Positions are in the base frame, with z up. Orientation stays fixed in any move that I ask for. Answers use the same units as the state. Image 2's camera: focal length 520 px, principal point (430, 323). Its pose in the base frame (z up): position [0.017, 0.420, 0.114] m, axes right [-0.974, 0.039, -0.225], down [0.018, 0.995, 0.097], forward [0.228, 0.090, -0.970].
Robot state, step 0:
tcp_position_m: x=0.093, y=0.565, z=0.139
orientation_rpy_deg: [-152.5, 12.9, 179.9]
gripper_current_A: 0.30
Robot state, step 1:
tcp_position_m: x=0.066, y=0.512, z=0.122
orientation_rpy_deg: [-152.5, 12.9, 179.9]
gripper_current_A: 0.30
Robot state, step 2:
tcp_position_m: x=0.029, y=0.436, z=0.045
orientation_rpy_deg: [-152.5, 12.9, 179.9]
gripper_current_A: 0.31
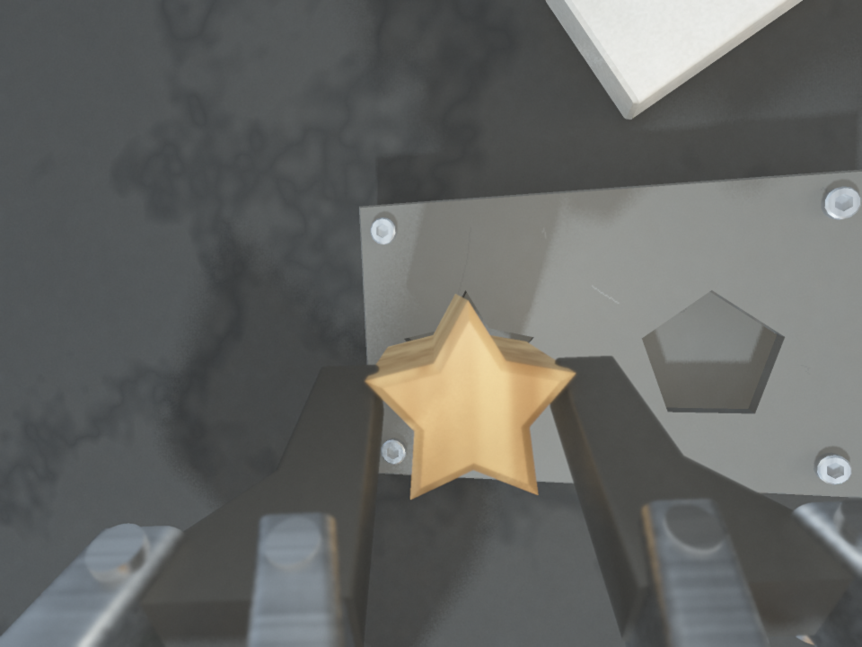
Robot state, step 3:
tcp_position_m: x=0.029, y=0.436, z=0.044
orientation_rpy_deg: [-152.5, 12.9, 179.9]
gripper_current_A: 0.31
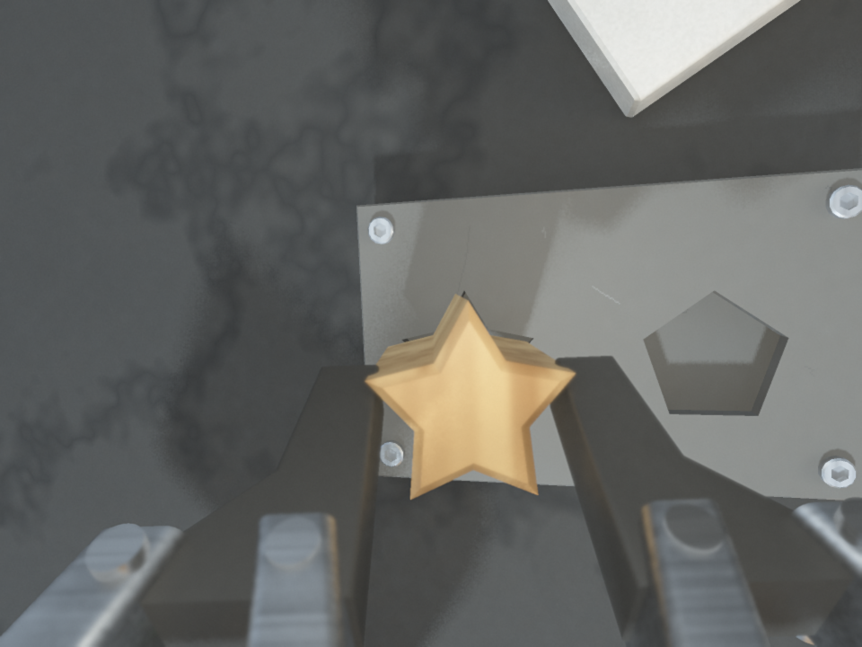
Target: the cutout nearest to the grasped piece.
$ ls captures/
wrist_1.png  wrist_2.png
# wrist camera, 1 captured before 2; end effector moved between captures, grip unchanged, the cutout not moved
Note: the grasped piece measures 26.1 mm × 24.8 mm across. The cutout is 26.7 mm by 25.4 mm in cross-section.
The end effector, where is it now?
x=0.029, y=0.436, z=0.044
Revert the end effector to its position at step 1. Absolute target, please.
x=0.066, y=0.512, z=0.122
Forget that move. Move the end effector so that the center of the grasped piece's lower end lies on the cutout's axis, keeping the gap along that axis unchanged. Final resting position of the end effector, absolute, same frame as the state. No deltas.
x=0.028, y=0.436, z=0.044
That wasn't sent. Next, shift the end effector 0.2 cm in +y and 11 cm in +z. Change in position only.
x=0.000, y=0.002, z=0.110
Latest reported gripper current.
0.31 A
